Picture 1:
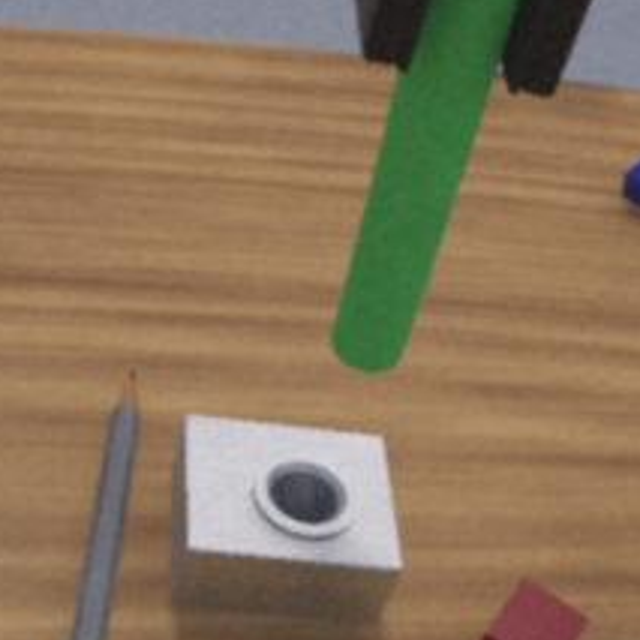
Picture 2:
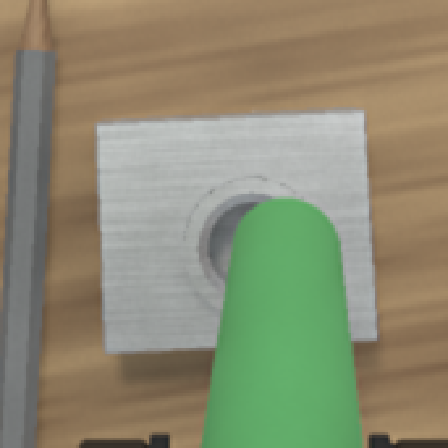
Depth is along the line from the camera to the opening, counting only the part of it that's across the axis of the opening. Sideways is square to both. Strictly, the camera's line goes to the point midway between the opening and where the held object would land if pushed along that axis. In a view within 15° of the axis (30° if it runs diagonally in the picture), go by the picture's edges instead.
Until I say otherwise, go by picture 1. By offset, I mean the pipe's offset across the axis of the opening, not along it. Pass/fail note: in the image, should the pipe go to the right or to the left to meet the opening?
To the left
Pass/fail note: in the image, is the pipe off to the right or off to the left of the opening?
Off to the right
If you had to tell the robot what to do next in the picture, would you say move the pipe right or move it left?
I'd say move it left.
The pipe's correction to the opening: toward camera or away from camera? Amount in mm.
Toward camera, 5.7 mm.
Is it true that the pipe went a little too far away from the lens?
Yes
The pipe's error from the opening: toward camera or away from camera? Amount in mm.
Away from camera, 5.7 mm.
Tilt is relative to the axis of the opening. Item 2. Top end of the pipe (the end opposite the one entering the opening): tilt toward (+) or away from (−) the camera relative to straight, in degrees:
11°
